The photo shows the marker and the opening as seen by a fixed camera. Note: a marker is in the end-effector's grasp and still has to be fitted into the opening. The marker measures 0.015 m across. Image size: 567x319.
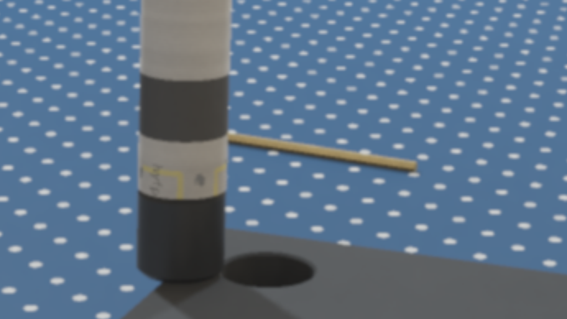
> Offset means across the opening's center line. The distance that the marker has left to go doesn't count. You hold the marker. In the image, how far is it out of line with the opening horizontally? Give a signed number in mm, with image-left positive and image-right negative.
+14.9 mm
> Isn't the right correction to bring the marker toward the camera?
No
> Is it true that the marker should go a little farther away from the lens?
Yes
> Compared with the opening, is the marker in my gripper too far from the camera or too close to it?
It's too close to the camera.
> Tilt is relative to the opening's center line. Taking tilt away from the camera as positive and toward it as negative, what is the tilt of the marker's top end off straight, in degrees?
+2.3°
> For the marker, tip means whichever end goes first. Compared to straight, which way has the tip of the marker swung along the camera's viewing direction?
Toward the camera
